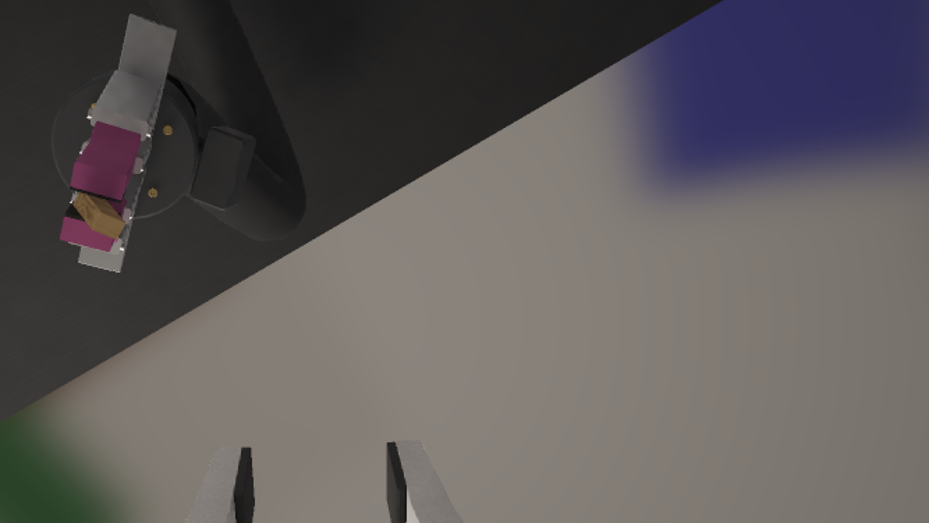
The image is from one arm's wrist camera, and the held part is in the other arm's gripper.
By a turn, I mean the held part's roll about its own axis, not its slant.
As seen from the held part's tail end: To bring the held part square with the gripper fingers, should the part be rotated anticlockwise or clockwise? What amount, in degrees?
clockwise, 16 deg
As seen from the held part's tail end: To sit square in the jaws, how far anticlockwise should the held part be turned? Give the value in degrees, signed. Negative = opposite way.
-16
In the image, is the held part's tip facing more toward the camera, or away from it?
toward
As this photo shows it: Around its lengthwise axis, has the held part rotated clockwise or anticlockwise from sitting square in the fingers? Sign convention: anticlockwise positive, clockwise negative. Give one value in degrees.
-16
